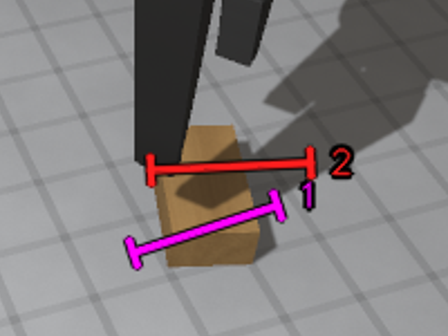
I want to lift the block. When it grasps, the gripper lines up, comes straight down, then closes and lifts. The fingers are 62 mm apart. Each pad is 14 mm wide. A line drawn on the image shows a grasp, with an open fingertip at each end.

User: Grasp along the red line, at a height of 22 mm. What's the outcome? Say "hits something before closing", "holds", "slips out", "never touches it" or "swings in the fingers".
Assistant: never touches it
